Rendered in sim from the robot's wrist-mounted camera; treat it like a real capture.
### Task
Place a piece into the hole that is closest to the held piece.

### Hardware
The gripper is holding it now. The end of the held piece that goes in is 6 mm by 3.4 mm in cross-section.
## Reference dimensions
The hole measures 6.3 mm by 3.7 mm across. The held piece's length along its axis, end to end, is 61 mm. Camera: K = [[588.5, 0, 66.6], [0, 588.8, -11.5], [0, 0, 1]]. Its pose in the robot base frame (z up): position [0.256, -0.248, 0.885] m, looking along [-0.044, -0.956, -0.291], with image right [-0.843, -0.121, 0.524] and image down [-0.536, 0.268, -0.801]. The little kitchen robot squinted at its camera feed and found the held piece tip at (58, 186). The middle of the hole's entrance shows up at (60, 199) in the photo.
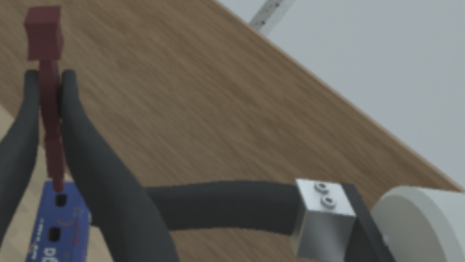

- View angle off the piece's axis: 52.2°
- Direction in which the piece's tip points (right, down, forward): [0.07, 0.94, 0.33]
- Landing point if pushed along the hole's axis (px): (59, 205)

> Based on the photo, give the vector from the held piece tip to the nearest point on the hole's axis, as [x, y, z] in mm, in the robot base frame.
[0.1, -3.0, 0.2]

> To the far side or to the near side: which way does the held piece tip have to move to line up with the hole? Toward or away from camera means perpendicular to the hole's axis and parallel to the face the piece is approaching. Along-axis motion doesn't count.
Far side

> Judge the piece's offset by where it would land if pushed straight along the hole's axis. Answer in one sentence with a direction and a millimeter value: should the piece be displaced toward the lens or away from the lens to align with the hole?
It should be displaced 2.9 mm away from the lens.

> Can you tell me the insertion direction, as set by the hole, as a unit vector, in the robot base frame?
[-0.54, -0.06, -0.84]

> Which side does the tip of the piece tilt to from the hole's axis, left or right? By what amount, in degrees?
Right, 3.1°

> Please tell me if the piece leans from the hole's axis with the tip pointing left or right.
Right

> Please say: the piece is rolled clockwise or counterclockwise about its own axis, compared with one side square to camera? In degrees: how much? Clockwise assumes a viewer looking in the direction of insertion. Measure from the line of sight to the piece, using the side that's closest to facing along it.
Hard to tell from this view: probably between 17.0° clockwise and 13.0° counterclockwise. A closer look or another angle would help.

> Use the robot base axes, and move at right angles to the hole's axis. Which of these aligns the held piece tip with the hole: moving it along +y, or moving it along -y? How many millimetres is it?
-y, 3.0 mm

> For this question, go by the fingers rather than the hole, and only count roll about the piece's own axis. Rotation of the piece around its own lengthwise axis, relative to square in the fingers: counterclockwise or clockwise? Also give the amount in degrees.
Unclear from this view: probably between 30.0° clockwise and 0.0°. A closer look or another angle would help.

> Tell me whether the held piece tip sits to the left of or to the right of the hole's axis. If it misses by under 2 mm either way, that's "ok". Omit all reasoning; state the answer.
ok

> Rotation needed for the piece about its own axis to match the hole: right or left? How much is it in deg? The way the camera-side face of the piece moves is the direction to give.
Unclear from this view: somewhere between 22.0° left and 8.0° right. I'd look again from closer, or from another side.
